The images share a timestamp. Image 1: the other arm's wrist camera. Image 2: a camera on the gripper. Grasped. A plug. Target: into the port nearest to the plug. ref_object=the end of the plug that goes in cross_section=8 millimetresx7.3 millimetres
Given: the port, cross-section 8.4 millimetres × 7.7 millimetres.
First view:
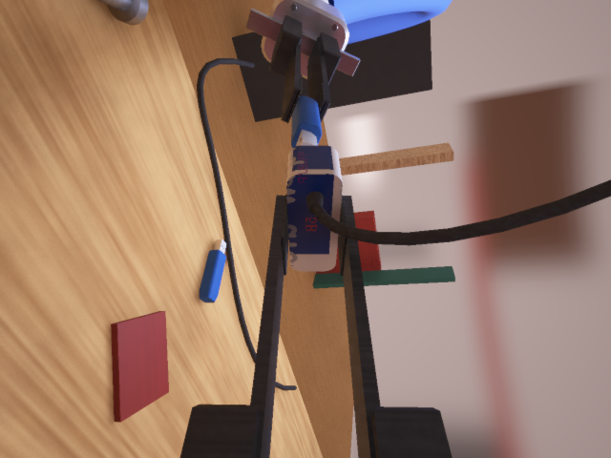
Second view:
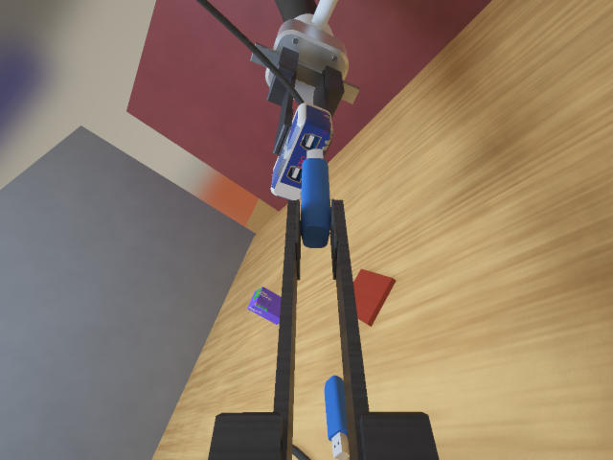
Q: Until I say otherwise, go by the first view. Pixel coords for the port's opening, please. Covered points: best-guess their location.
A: (313, 166)
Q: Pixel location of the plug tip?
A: (307, 151)
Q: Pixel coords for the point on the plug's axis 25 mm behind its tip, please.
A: (305, 128)
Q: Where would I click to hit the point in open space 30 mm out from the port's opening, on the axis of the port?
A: (312, 131)
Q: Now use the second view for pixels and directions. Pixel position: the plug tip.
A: (314, 155)
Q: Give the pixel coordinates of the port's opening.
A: (310, 142)
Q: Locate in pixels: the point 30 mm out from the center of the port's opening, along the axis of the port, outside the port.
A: (310, 175)
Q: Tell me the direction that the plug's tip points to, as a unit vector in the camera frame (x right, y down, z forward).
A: [0.01, -0.72, 0.69]
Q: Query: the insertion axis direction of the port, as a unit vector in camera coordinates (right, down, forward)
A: [0.00, -0.67, 0.74]
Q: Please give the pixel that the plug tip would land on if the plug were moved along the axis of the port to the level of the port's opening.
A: (314, 144)
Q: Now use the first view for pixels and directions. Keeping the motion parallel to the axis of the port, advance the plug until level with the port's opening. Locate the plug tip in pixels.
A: (307, 166)
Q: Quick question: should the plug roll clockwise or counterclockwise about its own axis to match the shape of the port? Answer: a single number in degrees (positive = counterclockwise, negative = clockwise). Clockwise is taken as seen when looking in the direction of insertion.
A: -20.3
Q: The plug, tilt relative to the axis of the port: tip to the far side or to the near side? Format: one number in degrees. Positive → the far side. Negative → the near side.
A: -3.9
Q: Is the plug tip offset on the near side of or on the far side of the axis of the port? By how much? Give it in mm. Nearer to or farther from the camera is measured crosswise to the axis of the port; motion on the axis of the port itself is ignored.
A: 0.0 mm
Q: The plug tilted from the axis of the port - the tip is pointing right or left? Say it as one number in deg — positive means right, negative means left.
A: +1.3
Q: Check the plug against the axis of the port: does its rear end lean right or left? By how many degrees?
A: Left, 1.3°
